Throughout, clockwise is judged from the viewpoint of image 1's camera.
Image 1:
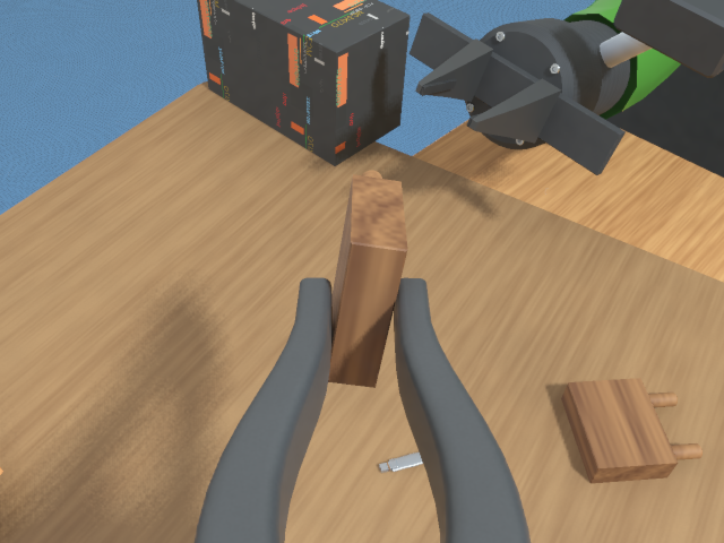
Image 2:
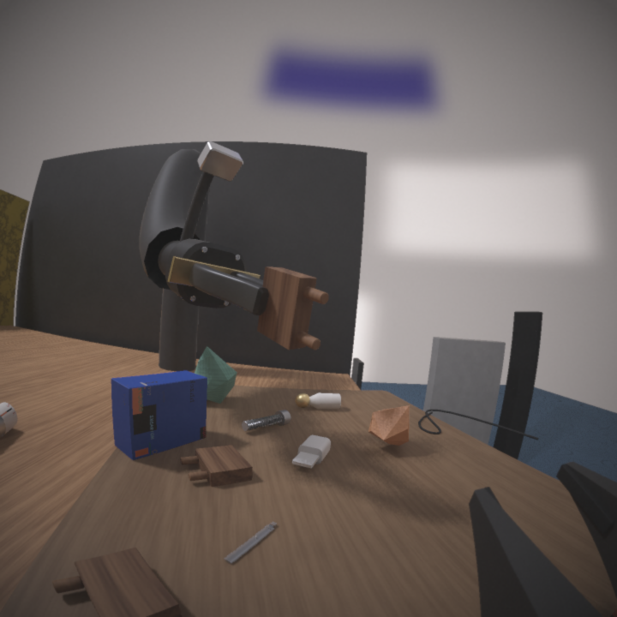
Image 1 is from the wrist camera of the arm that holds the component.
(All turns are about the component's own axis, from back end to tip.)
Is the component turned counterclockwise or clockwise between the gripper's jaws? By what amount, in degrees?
clockwise, 9 degrees
